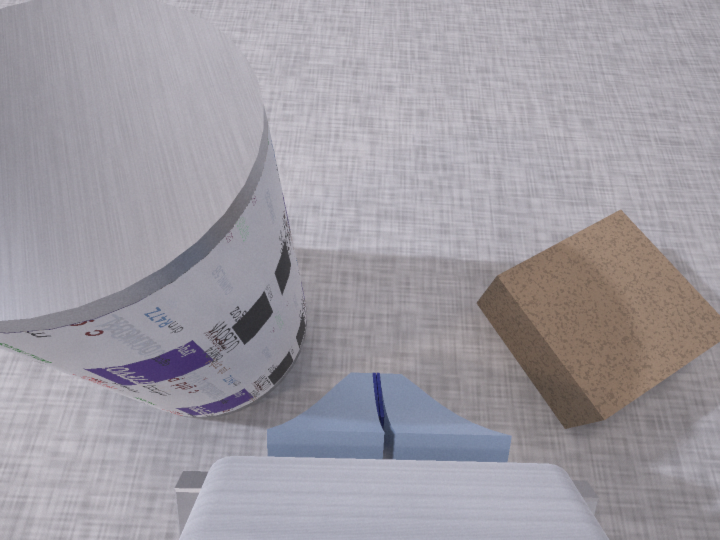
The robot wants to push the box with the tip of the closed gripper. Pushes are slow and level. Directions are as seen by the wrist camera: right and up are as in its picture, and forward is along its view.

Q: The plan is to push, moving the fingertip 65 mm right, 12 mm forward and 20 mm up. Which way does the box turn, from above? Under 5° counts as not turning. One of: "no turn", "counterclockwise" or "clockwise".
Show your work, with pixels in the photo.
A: The push goes from [375, 388] to [551, 324].
In the photo, it goes mostly right.
The center of mass is at [593, 315]. Projected to the push's height, it's at [602, 310].
The push's line passes through the center of mass.
Pushing right, through the center of mass, slides it with almost no turn.
Answer: no turn

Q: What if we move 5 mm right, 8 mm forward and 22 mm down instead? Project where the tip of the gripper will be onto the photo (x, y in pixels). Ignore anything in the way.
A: [389, 442]

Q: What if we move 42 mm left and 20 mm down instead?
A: [252, 448]

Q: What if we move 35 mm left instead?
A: [271, 388]

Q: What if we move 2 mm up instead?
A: [375, 381]

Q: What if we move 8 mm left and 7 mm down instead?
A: [352, 410]
